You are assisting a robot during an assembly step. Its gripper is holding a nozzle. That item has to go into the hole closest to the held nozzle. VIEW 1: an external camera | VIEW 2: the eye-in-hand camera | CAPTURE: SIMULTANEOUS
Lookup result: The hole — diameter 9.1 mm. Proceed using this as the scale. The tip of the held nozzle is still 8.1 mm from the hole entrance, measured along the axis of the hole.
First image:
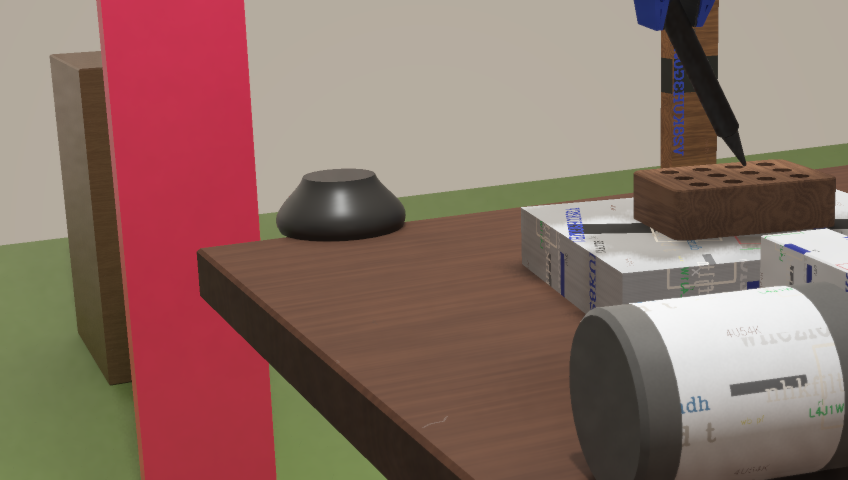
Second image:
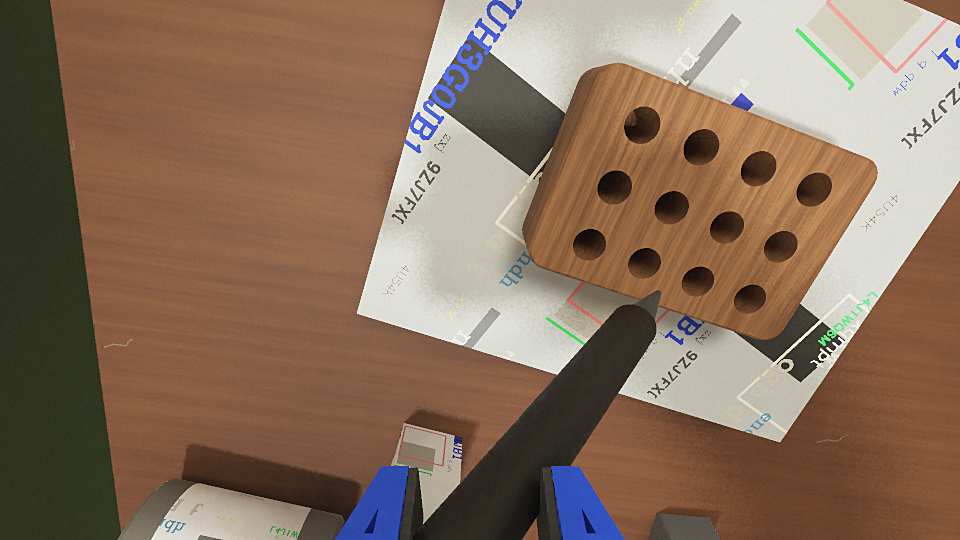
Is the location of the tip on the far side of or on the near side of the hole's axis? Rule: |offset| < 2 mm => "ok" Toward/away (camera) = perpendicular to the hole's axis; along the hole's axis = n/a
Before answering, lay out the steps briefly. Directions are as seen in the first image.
The first image: tip at (744, 165), hole at (733, 181)
The second image: tip at (658, 293), hole at (644, 263)
Let g be the gap along the axis, d the offset away from the first image's camera, and s the offset to the right in the first image
s ≈ 5.1 mm
In the first image it looks 7.4 mm out along the axis: 0.98 g + 0.19 d = 7.4
In the second image it looks -2.8 mm across the axis (right is positive): 1.0 d - 0.03 s = -2.8
Solving: g = 8.1 mm, d = -2.6 mm
So: near side
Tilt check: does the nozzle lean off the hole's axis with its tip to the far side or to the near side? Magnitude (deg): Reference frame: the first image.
27° to the far side
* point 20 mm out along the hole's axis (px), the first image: (733, 138)
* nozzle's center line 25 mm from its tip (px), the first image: (724, 123)
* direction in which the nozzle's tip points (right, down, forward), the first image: [0.48, 0.71, 0.51]
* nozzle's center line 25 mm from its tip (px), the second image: (627, 332)
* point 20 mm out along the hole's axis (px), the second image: (671, 291)
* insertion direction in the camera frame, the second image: [0.00, -0.34, 0.94]
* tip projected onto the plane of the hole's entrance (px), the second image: (648, 282)
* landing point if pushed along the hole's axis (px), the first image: (744, 182)
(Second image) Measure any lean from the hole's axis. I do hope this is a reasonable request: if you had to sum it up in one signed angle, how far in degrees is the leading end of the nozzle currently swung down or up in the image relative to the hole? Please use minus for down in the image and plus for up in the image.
+2°
